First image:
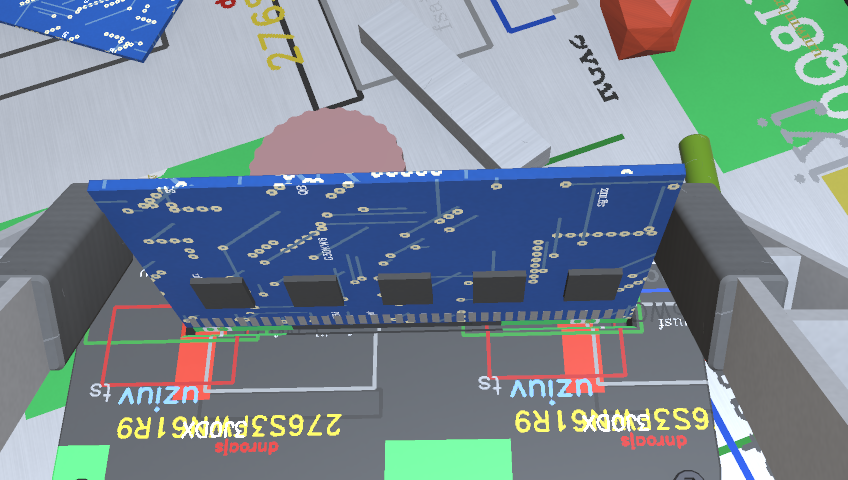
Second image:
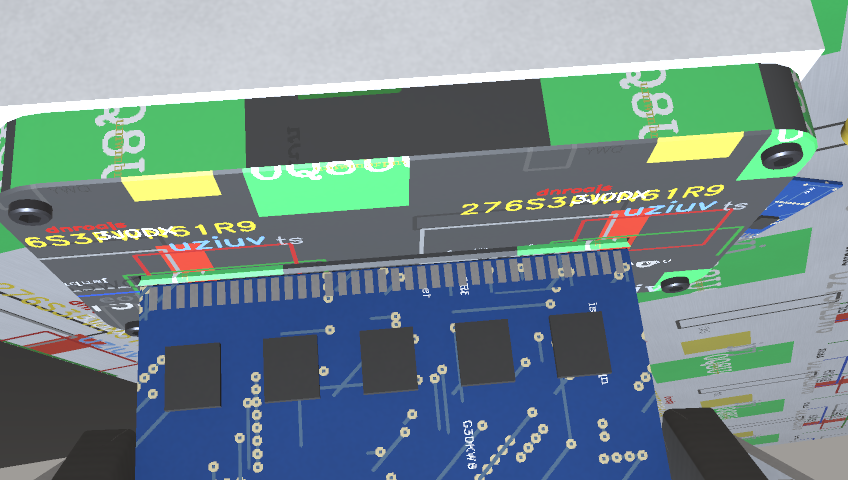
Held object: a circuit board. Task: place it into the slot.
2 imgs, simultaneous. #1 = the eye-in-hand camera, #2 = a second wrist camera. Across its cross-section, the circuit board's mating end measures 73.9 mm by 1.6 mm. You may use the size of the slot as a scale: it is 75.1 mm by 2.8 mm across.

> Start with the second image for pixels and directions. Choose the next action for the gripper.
It's lined up and straight, so push it straight in.
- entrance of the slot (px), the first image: [406, 321]
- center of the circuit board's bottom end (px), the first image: [406, 319]
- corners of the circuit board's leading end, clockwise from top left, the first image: [197, 319], [620, 310], [621, 319], [195, 327]
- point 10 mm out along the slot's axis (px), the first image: [402, 296]
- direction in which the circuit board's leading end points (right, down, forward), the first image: [0.05, 0.47, 0.88]
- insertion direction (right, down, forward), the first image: [0.05, 0.47, 0.88]
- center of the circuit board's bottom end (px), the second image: [387, 268]
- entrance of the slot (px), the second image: [387, 261]
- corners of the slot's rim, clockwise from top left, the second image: [138, 277], [629, 238], [625, 245], [143, 283]
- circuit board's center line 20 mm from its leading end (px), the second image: [397, 398]
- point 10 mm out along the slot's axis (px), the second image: [392, 324]
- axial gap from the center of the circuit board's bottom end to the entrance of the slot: 1 mm
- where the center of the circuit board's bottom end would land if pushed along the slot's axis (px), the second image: [386, 261]
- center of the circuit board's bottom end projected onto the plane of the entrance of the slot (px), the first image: [407, 321]
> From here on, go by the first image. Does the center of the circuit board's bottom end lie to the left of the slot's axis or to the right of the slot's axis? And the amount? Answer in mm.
0 mm
